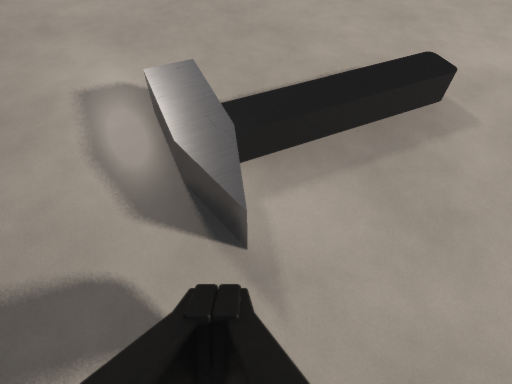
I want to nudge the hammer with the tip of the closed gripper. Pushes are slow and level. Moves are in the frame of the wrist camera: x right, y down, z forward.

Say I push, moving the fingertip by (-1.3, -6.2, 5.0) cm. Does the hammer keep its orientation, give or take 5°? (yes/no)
no
